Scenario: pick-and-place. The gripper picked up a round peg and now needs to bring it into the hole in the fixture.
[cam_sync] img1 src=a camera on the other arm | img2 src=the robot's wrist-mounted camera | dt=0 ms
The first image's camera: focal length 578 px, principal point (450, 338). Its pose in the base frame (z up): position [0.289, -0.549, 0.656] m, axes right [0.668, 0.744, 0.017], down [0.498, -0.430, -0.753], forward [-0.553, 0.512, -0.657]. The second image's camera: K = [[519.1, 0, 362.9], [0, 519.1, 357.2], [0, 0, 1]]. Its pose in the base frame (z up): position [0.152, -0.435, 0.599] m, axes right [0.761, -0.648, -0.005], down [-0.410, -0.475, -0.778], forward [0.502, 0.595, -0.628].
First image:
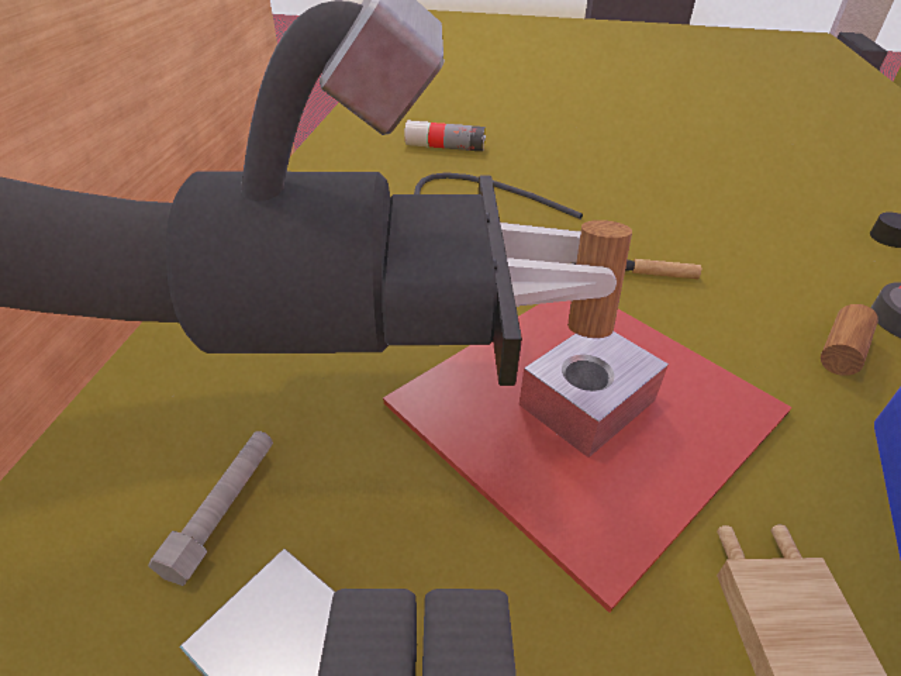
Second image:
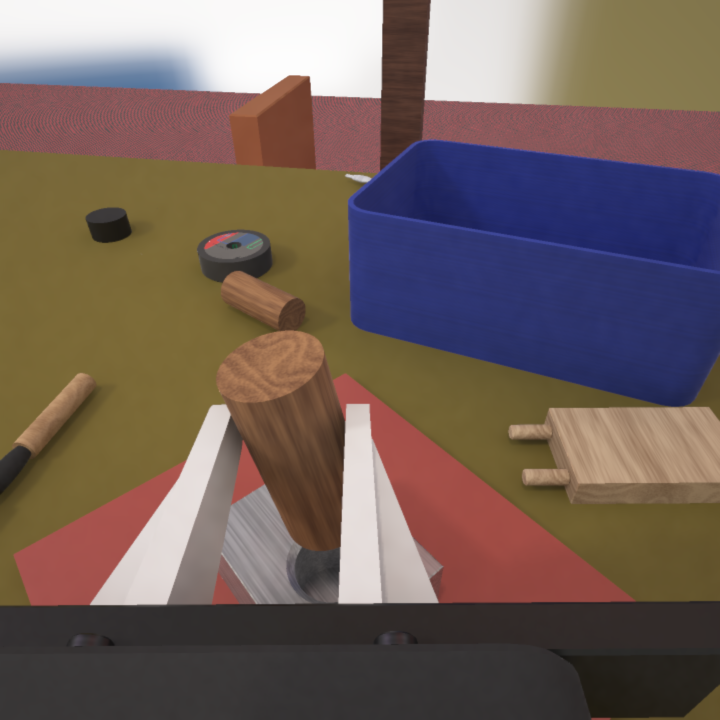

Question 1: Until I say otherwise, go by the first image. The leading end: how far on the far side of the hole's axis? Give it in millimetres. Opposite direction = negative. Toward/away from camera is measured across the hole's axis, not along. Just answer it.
-2

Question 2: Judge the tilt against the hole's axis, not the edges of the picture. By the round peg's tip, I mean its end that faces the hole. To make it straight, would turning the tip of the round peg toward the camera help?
No

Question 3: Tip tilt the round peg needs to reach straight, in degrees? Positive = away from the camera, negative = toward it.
+10°

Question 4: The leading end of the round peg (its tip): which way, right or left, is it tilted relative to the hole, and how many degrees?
Right, 3°

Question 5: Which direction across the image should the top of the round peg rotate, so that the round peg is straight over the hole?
Right

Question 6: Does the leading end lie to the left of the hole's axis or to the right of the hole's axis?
Left

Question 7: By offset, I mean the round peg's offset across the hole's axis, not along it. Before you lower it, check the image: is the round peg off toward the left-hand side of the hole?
Yes

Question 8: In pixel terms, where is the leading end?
(590, 327)

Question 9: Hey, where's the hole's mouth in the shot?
(587, 372)

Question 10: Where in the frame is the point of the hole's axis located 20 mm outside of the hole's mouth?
(595, 339)

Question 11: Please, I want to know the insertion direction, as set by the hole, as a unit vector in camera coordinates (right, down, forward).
[-0.02, 0.75, 0.66]

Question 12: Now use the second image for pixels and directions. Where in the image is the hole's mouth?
(331, 561)

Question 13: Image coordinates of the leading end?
(327, 511)

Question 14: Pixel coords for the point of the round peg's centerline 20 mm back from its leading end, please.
(305, 453)

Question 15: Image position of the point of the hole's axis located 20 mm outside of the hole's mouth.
(328, 516)

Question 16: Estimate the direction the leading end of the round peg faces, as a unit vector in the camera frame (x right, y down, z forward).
[0.19, 0.77, 0.61]

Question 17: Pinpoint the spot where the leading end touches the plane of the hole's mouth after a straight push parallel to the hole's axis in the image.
(332, 574)

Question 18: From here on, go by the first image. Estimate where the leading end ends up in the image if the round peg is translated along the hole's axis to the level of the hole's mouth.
(579, 372)

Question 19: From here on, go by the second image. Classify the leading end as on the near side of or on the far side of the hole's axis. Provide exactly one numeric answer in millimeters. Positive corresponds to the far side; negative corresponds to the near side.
-4

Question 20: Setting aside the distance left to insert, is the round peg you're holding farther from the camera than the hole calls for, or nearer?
Nearer

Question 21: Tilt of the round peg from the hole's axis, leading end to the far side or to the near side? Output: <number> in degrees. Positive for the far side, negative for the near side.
-2
